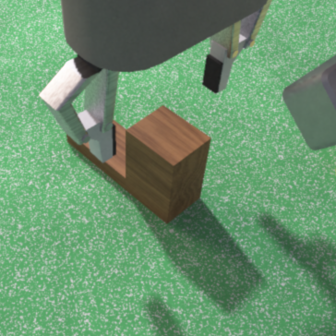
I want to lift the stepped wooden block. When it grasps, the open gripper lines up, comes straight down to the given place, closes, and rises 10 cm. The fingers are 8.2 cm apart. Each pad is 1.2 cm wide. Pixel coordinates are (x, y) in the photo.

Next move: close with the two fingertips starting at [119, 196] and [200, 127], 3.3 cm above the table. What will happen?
It's held firmly, and lifts cleanly.
